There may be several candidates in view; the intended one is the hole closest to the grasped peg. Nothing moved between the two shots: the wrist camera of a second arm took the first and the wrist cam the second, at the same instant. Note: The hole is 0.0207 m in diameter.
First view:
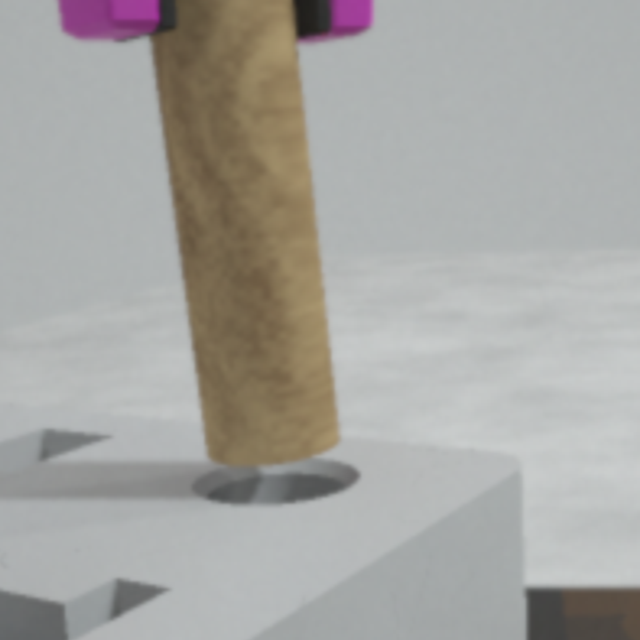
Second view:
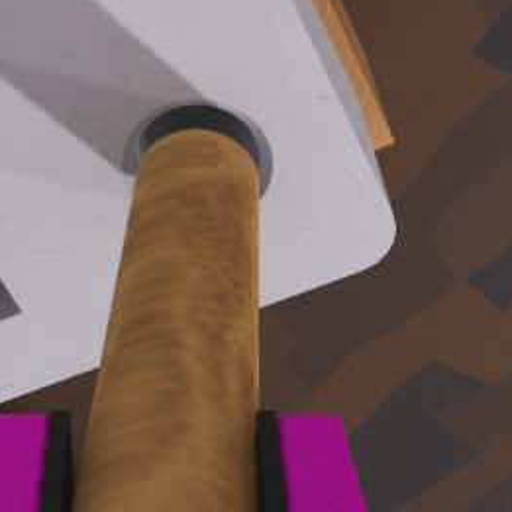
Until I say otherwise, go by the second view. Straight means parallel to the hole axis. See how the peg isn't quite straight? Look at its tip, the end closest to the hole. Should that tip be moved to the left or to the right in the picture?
Left
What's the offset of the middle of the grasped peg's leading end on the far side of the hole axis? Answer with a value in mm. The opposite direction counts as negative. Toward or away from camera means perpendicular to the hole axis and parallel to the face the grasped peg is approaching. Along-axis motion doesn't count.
0
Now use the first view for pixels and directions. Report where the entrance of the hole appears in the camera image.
(276, 479)
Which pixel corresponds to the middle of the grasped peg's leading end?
(273, 445)
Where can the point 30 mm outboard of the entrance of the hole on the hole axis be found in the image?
(262, 275)
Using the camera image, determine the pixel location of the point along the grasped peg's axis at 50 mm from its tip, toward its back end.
(230, 94)
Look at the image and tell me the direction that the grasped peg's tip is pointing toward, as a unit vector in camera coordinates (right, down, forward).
[0.10, 0.97, 0.24]
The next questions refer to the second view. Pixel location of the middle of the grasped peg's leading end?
(197, 182)
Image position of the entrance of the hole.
(197, 165)
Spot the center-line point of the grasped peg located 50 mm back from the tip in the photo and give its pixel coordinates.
(175, 412)
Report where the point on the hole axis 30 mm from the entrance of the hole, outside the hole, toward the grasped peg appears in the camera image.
(198, 279)
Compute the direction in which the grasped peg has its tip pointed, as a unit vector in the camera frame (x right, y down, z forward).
[0.08, -0.42, 0.90]
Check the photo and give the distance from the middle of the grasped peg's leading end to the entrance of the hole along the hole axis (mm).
5 mm
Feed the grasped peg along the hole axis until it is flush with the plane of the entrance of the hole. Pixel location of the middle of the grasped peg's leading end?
(197, 165)
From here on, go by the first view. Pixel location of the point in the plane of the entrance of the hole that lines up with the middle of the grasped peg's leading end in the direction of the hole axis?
(276, 479)
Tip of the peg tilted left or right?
Right
